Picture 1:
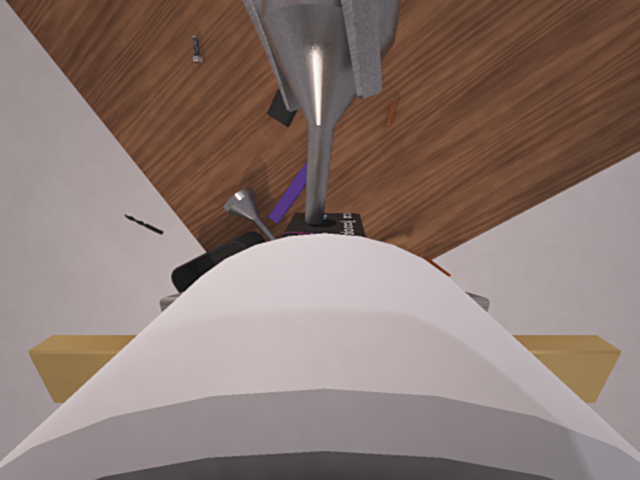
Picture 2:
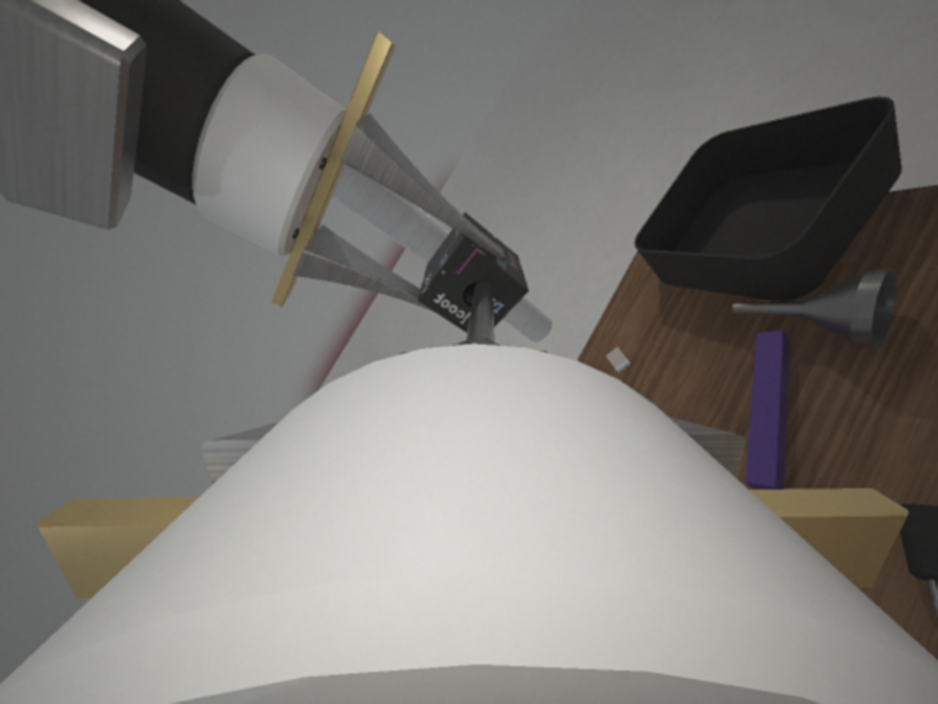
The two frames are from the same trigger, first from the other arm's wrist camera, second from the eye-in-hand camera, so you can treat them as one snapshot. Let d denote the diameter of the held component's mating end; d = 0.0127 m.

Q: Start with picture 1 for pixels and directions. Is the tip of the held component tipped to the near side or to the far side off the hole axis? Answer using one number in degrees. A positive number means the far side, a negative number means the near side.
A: 1

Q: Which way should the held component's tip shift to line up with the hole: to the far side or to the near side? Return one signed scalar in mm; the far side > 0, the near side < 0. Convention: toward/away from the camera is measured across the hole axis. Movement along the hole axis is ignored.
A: -1

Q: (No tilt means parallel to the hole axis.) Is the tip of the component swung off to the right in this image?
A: No.

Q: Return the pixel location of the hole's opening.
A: [322, 222]

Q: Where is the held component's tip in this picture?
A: [314, 221]

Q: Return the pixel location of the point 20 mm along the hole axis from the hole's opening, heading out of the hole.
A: [321, 187]

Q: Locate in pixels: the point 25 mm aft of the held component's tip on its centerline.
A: [317, 176]

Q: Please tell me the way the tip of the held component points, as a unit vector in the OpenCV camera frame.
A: [-0.09, 0.90, 0.42]

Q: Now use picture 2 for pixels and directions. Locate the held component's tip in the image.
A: [483, 290]

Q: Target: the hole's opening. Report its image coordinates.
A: [477, 296]

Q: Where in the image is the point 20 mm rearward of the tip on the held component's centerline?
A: [482, 311]

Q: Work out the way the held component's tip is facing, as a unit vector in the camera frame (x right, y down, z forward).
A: [0.05, -0.66, 0.75]

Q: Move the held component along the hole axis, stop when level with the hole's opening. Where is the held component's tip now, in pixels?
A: [483, 290]

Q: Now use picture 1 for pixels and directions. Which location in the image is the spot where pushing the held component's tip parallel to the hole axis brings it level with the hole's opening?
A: [314, 222]
